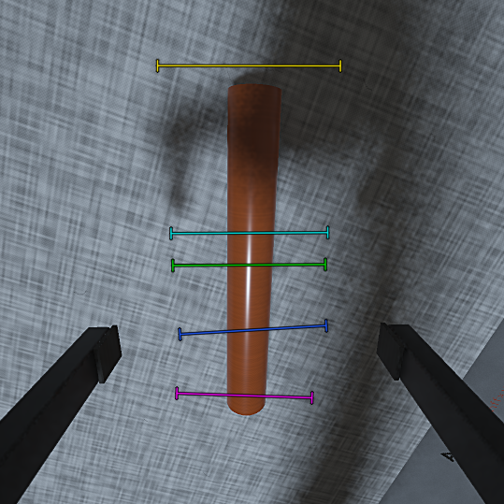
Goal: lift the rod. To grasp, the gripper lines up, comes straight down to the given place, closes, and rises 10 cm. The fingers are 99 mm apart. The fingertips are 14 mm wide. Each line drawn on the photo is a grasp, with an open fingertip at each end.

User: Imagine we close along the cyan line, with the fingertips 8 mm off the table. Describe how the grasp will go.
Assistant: It's held firmly, and lifts cleanly.
